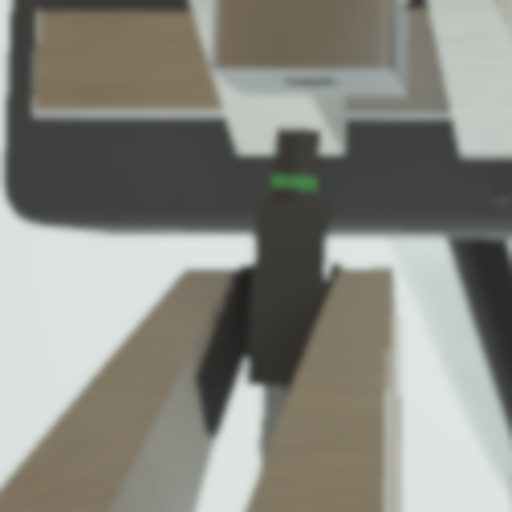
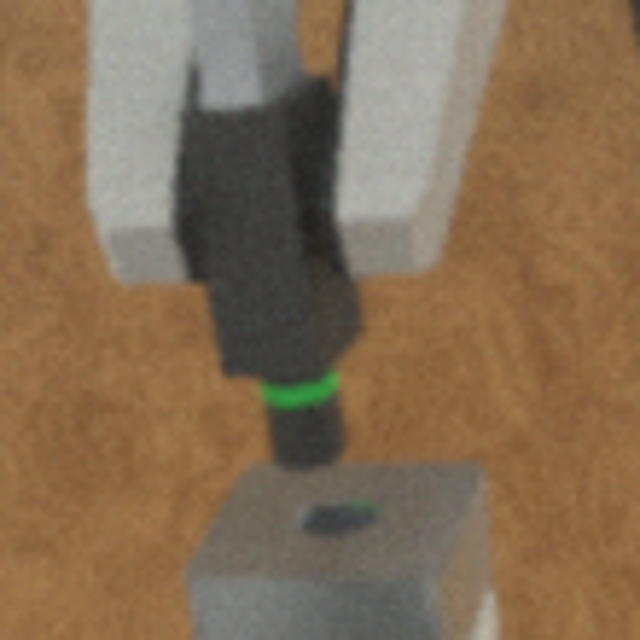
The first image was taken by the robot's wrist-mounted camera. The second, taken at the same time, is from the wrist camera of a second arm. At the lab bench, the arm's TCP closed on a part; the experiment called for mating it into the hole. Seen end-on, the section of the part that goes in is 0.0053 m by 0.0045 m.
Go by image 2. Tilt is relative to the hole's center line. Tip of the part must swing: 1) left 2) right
1

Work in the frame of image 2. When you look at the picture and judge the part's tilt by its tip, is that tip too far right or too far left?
The tip is too far right.

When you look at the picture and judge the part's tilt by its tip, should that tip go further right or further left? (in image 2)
The tip should go further left.

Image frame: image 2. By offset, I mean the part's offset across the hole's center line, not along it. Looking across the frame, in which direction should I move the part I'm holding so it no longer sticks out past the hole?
To the right.

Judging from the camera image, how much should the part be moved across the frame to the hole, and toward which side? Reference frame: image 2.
1.4 mm toward the right
